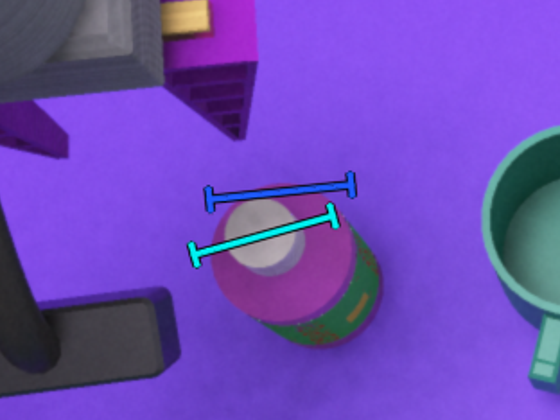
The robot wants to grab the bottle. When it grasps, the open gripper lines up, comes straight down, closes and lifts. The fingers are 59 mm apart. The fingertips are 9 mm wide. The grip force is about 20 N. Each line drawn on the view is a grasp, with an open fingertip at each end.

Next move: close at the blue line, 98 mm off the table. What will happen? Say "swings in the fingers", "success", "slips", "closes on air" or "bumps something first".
slips
